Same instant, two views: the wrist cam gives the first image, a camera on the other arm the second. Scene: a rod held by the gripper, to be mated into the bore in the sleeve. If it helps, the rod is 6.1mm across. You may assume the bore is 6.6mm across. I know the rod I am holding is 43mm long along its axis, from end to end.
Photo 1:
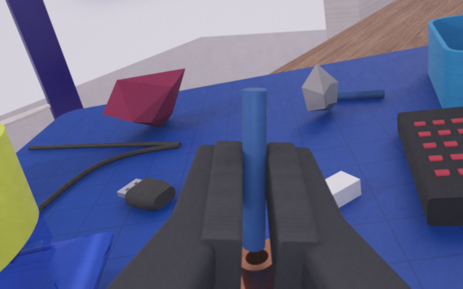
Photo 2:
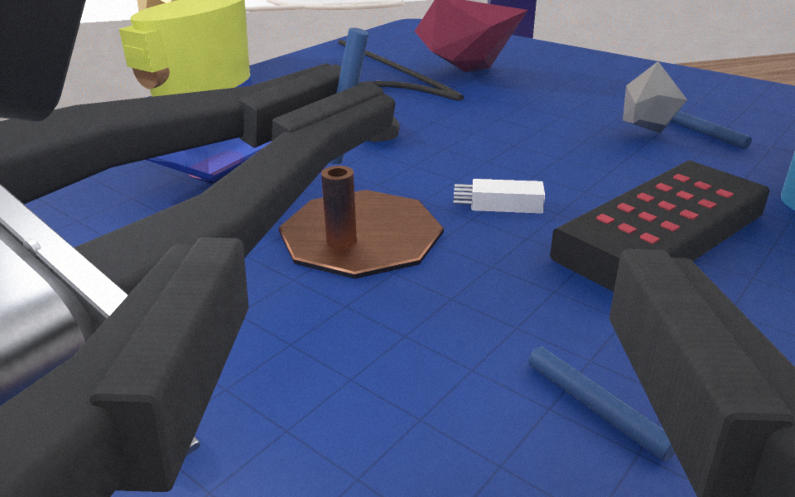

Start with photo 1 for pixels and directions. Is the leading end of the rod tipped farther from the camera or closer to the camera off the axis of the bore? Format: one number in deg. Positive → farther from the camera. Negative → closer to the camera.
-8
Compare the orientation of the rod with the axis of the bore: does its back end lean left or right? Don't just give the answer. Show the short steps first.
Leading end at [254, 246]
30 mm back along its center line: [254, 139]
If it were straight, that would be at [232, 147]
The difference has a component of 23.9 px right
At about 4.1 px/mm, that's 23.9 / 4.1 = 5.8 mm
Its back end leans asin(5.8 / 30) = 11° that way, so its leading end points left
=> right
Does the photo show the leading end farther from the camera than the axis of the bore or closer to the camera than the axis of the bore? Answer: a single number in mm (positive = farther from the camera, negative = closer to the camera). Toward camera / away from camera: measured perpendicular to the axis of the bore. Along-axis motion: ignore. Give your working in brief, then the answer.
Photo 1: leading end at [254, 246], bore at [256, 256]
Photo 2: leading end at [333, 160], bore at [337, 172]
Let g be the gap along the axis, d the offset away from photo 1's camera, and s the offset to the right in photo 1
s ≈ -0.2 mm
In photo 1 it looks 2.8 mm out along the axis: 0.76 g + 0.64 d = 2.8
In photo 2 it looks -1.1 mm across the axis (right is positive): 0.61 d + 0.79 s = -1.1
Solving: g = 5.0 mm, d = -1.5 mm
=> -1.5
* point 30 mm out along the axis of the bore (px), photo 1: [236, 162]
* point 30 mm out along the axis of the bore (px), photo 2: [332, 84]
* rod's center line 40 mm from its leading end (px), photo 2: [357, 39]
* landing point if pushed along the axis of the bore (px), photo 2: [334, 174]
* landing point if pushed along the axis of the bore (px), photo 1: [257, 260]
